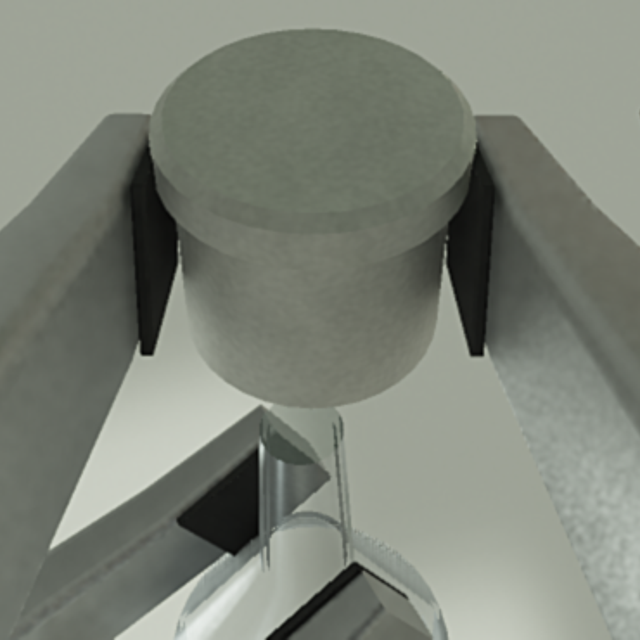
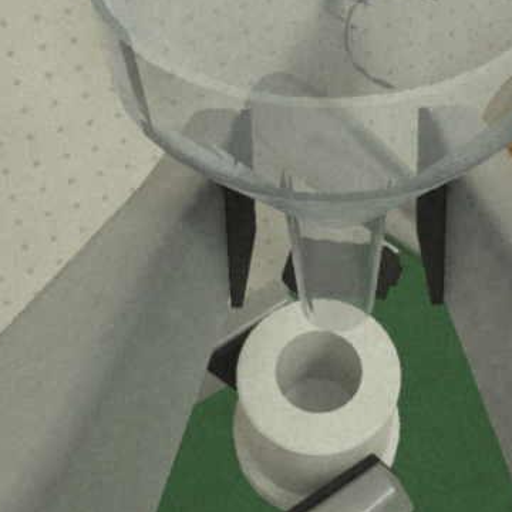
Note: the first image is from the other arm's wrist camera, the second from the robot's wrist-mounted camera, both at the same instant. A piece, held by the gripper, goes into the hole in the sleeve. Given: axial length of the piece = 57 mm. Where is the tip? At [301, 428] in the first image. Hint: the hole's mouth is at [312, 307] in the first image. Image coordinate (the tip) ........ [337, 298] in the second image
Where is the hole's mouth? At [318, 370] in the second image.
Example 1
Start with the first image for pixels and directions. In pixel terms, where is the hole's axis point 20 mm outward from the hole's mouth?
[311, 432]

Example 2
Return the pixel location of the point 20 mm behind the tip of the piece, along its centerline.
[305, 533]

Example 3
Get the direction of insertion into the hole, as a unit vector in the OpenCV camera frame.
[0.00, -0.79, -0.61]

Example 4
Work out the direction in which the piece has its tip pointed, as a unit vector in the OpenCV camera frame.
[-0.02, -0.81, -0.58]

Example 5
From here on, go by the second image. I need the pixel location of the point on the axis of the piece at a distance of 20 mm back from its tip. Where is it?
[335, 206]

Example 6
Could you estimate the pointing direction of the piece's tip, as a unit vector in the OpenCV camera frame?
[0.00, 0.67, 0.74]

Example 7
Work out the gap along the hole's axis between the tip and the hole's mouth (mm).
22

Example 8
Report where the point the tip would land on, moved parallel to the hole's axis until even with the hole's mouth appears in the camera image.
[331, 372]

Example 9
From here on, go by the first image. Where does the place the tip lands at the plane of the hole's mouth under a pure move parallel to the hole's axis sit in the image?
[300, 295]

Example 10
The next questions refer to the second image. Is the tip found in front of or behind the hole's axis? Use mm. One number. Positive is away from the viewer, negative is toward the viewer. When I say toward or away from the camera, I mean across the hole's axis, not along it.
0

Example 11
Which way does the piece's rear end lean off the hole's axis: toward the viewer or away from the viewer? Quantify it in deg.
0°

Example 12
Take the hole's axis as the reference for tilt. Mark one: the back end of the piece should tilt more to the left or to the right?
right

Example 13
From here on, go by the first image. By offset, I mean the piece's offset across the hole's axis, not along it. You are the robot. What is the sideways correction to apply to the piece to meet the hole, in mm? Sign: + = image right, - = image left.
+1 mm

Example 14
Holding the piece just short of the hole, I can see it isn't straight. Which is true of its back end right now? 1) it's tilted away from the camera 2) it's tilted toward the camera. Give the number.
2

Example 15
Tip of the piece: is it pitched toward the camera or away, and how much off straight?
Away, 2°
